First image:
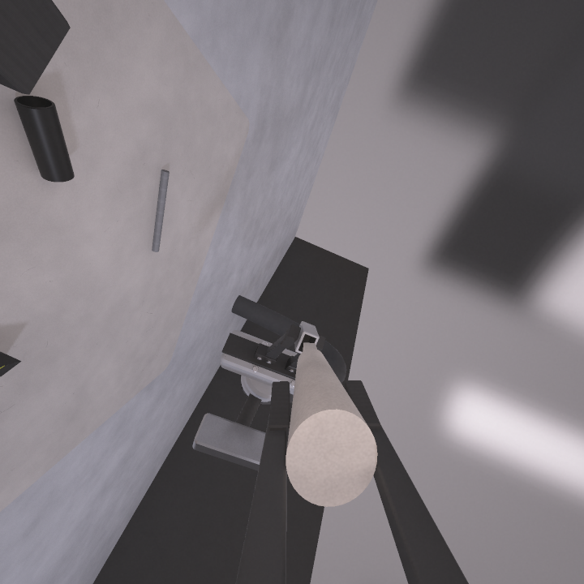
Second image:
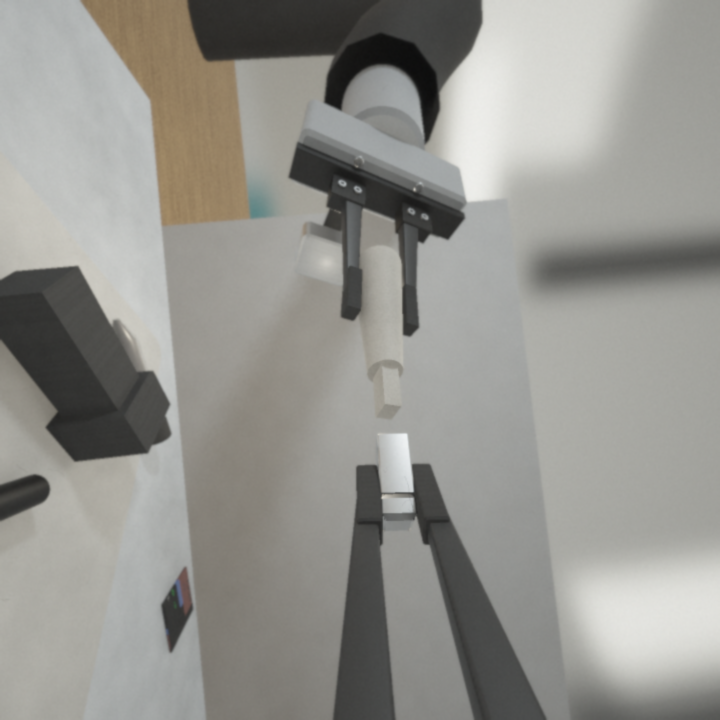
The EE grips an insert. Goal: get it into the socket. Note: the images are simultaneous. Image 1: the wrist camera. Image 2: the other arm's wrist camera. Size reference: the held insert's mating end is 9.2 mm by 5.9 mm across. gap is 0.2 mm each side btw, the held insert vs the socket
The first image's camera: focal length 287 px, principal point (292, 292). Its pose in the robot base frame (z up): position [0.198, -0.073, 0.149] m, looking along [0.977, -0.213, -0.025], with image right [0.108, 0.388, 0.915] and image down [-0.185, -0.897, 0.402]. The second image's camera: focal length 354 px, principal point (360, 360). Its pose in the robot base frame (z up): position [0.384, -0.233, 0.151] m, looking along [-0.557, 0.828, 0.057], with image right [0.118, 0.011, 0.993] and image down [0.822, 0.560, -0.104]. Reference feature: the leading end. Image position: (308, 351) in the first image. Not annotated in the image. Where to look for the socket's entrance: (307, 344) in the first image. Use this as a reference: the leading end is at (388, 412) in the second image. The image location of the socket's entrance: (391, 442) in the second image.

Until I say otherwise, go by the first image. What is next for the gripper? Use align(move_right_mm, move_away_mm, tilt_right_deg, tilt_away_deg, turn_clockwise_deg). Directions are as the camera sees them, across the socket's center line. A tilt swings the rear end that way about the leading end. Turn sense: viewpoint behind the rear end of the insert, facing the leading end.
align(0.1, -0.1, 0, 0, 18)
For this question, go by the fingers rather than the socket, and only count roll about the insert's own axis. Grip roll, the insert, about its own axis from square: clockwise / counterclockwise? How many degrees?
Clockwise, 5 degrees
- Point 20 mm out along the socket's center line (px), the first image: (310, 357)
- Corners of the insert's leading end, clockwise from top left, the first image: (303, 342), (314, 343), (313, 360), (302, 359)
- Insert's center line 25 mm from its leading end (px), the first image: (313, 372)
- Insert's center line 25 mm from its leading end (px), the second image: (383, 353)
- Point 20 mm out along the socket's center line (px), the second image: (386, 389)
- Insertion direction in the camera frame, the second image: [0.02, 0.77, -0.63]
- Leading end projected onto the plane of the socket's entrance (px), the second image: (390, 442)
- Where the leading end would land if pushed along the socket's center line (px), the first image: (307, 344)
